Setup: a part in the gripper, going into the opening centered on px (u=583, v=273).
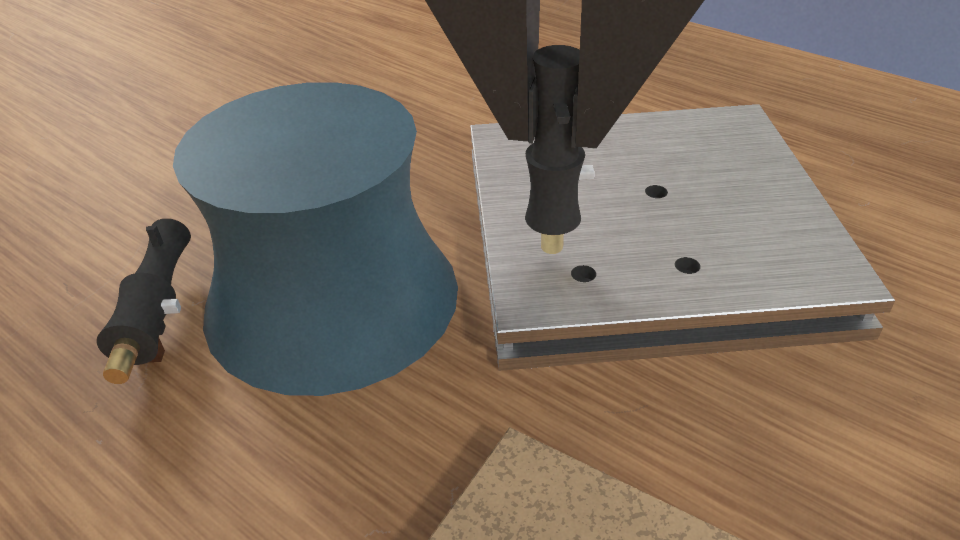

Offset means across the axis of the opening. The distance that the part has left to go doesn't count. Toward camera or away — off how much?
6.5 mm away from the camera.

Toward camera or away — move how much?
6.5 mm toward the camera.

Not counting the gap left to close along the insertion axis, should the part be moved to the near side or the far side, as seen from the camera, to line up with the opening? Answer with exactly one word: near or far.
near

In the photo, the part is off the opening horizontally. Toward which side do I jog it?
The right side

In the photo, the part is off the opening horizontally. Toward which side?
The left side
